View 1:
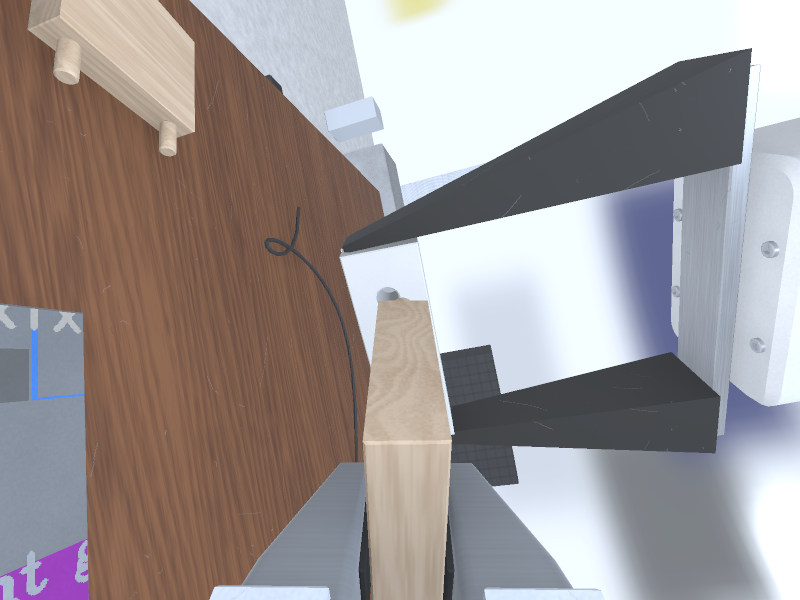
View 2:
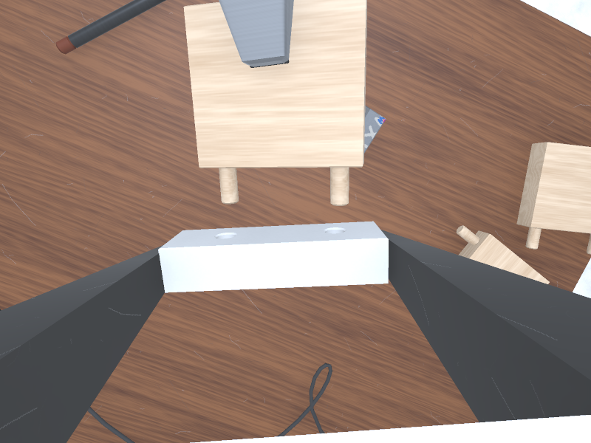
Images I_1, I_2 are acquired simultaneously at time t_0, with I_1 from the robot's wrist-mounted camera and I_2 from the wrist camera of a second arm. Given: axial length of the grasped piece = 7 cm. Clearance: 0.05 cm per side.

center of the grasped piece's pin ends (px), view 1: x=402, y=365
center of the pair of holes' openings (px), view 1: x=400, y=351
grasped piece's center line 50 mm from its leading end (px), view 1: x=405, y=484
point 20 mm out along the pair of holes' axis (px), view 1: x=399, y=384
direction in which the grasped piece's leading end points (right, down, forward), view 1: [0.00, -0.40, 0.92]
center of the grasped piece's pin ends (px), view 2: x=283, y=203
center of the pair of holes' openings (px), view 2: x=280, y=232
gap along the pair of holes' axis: 12 mm
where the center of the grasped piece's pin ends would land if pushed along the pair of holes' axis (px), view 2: x=284, y=233
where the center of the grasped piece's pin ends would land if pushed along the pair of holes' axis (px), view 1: x=402, y=346

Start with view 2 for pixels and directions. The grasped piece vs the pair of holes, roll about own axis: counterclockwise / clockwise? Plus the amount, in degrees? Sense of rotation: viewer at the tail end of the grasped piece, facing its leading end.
clockwise, 11°

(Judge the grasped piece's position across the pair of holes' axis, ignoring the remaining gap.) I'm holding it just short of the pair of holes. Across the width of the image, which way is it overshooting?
To the right.

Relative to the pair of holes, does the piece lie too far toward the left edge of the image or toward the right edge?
It lies too far toward the right edge.

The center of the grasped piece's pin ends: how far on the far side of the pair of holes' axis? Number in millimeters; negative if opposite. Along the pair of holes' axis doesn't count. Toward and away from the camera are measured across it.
-2

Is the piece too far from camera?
No

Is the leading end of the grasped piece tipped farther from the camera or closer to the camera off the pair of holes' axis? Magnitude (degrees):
farther, 1°

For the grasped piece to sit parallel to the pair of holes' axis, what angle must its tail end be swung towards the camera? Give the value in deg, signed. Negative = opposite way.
-1
